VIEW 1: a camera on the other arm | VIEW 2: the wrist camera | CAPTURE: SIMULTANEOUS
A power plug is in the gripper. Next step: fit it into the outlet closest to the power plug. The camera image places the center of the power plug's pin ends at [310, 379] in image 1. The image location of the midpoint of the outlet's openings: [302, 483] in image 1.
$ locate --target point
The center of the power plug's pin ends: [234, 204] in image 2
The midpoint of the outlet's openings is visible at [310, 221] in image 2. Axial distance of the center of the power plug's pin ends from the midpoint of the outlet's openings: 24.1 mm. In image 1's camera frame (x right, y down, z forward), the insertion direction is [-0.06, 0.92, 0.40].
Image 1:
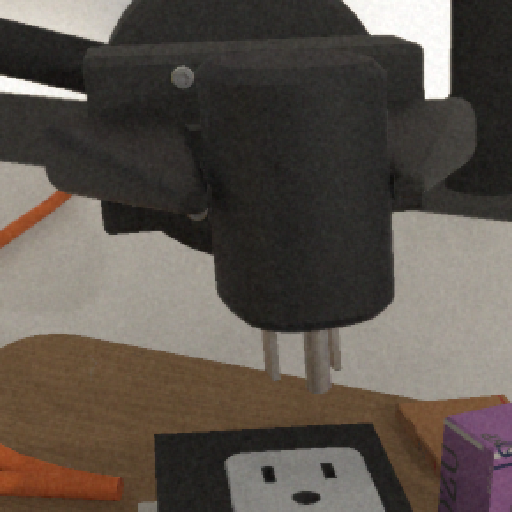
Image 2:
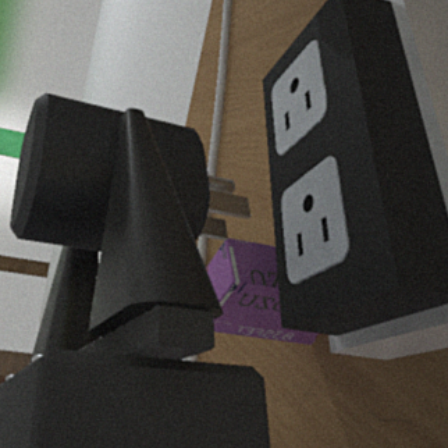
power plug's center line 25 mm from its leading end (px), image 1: [302, 258]
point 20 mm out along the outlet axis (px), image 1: [303, 396]
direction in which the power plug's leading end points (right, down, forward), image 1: [0.02, 0.92, 0.38]
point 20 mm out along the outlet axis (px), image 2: [249, 209]
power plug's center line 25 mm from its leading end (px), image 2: [155, 189]
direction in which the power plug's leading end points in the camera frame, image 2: [0.93, 0.19, 0.30]
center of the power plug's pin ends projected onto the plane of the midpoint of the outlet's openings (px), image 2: [307, 218]
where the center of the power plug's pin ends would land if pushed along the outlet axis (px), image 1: [308, 486]
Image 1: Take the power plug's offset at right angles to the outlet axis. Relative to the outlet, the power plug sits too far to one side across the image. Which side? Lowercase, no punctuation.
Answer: right
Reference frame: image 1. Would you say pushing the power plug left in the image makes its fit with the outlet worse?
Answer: No
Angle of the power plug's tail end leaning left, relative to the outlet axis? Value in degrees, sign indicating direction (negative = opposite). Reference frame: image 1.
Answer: 5
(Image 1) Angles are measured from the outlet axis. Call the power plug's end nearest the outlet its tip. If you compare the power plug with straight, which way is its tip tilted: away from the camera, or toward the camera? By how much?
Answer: Toward the camera, 2 degrees
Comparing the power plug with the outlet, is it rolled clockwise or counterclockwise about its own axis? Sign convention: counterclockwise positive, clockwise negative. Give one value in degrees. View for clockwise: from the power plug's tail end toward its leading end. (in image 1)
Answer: 8
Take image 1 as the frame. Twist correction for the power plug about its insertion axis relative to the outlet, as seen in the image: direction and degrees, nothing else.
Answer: clockwise 8°
